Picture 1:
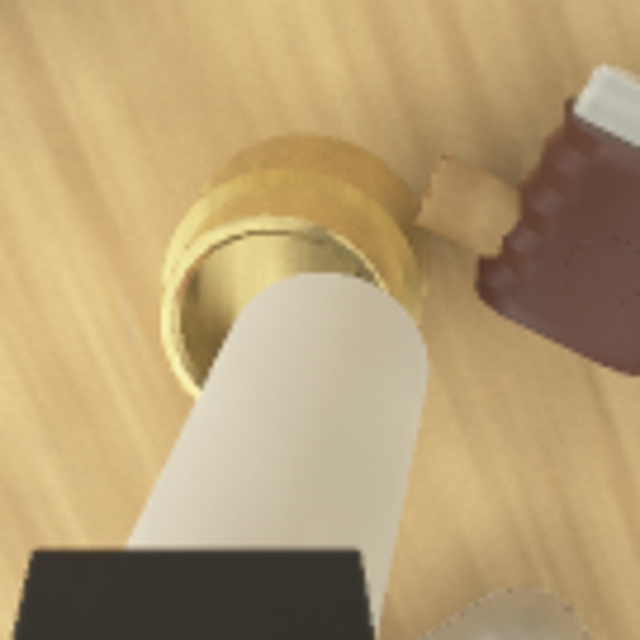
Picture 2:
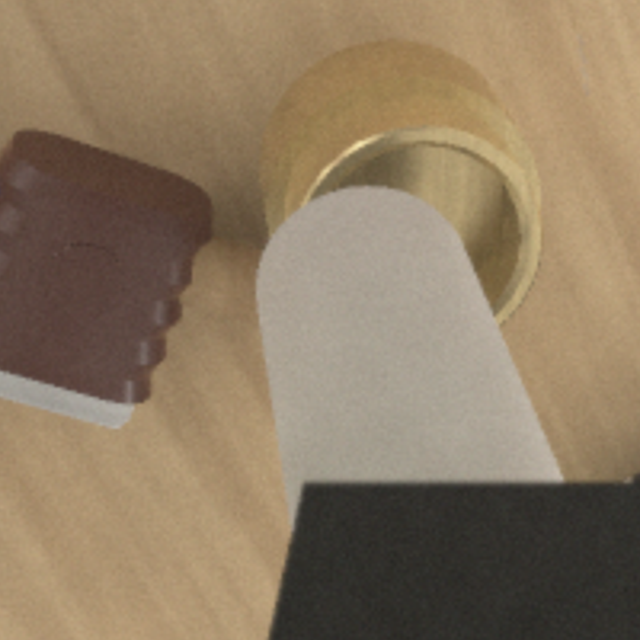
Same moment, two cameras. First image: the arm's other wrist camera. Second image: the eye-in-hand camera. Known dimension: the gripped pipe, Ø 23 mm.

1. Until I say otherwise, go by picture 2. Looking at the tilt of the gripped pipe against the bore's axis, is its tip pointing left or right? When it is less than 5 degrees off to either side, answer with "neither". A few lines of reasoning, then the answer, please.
Tip at (364, 287)
30 mm back along its center line: (401, 419)
If it were straight, that would be at (401, 419)
The difference has a component of 0.0 px left
At about 10.88 px/mm, that's 0.0 / 10.88 = 0.0 mm
Its tail end leans asin(0.0 / 30) = 0° that way
Answer: neither

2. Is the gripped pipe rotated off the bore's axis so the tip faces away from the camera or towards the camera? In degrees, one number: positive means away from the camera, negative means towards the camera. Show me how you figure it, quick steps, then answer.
Tip at (364, 287)
30 mm back along its center line: (401, 419)
If it were straight, that would be at (401, 419)
The difference has a component of 0.0 px away from the camera
At about 9.48 px/mm, that's 0.0 / 9.48 = 0.0 mm
Its tail end leans asin(0.0 / 30) = 0° that way
Answer: 0
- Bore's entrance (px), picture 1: (275, 330)
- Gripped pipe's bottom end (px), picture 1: (326, 367)
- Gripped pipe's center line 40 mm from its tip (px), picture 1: (267, 541)
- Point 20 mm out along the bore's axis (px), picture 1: (245, 401)
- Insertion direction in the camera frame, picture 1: [0.19, -0.43, 0.88]
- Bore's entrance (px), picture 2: (419, 247)
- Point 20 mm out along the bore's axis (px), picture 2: (447, 323)
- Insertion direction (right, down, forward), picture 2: [-0.19, -0.43, 0.88]
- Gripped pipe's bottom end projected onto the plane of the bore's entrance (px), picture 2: (354, 252)
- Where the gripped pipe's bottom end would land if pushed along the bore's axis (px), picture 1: (337, 334)

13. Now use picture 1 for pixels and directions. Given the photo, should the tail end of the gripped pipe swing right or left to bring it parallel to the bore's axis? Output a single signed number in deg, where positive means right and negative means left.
0

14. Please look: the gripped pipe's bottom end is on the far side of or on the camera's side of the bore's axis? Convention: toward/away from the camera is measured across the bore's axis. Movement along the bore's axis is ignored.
Camera's side

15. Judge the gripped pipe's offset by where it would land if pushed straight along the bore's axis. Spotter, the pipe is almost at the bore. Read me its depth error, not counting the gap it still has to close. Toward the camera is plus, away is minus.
+2.3 mm
